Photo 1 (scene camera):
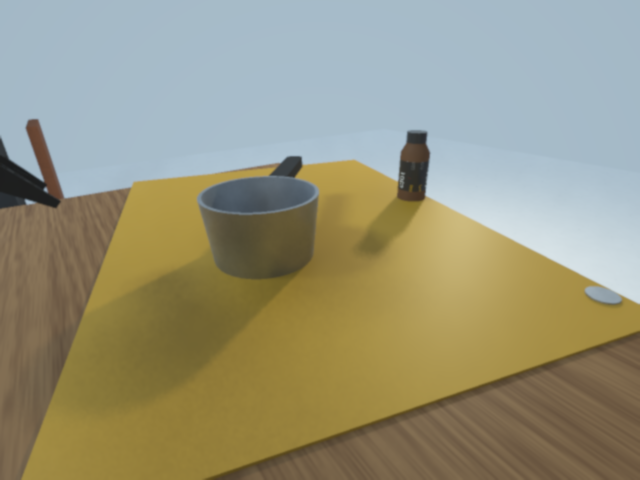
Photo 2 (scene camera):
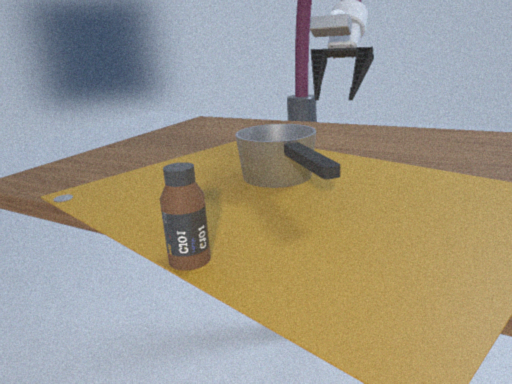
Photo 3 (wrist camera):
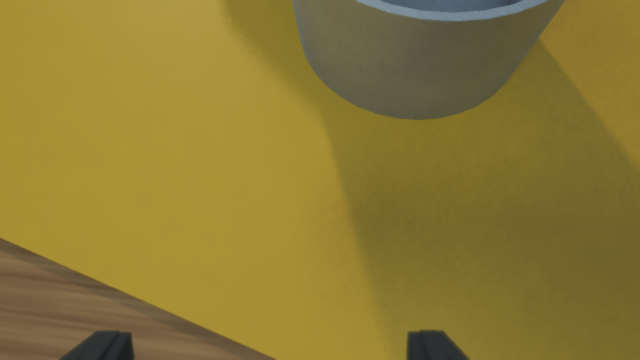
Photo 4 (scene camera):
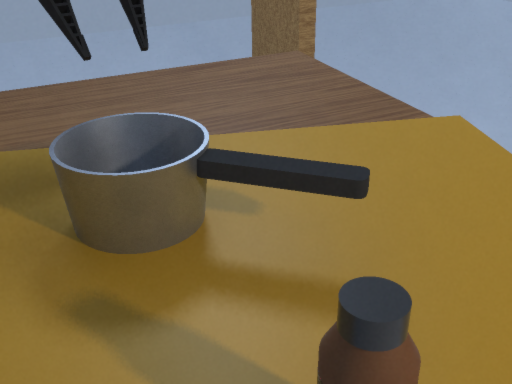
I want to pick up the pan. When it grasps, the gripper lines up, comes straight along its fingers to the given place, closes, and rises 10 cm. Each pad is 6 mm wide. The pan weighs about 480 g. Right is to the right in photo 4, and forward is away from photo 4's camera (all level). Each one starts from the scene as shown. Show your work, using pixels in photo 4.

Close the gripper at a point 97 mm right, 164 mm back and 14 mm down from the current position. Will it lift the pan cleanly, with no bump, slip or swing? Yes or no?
Open fingertips: (170, 137) and (233, 122)
Their height above the table: 76 mm
Way in: clear.
Between the pads: nothing. They close 9 mm to the side of it.
Answer: No

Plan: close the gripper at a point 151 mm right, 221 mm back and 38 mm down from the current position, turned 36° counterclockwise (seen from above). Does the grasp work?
Open fingertips: (264, 212) and (291, 177)
Their height above the table: 52 mm
Way in: a finger hits the pan at (272, 156).
Answer: No.
